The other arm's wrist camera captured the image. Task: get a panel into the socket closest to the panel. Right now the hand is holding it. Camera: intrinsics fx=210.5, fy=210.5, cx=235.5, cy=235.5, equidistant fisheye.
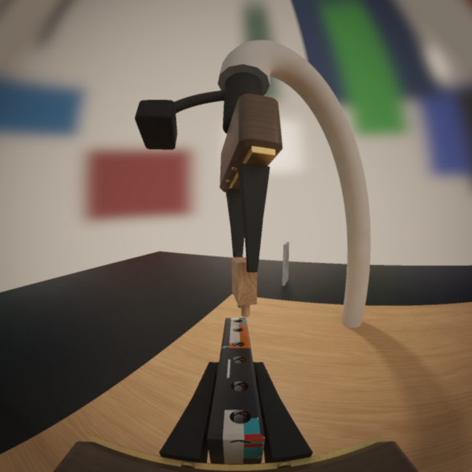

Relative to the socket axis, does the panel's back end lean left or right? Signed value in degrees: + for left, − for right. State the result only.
+1

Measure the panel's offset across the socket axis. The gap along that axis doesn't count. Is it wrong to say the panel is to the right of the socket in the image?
No

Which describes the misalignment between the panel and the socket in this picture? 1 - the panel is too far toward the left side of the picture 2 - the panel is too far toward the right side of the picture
2

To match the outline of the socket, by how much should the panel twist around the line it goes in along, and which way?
Clockwise, 8°.

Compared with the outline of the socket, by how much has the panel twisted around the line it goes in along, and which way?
Anticlockwise, 8°.

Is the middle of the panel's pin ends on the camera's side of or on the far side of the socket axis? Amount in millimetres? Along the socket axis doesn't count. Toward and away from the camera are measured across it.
Can't tell exactly from this view: somewhere between 1.0 mm to the far side and 13.0 mm to the far side. A closer look or another angle would help.

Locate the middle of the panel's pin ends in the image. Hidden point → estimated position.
(243, 311)

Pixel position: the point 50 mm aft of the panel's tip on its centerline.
(243, 262)

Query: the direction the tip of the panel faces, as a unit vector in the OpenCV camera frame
[0.01, 1.00, 0.00]

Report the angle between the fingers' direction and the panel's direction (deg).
6°

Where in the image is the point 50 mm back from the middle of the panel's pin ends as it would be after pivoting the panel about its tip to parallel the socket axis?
(243, 261)

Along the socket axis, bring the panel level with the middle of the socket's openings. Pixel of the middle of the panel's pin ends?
(243, 322)
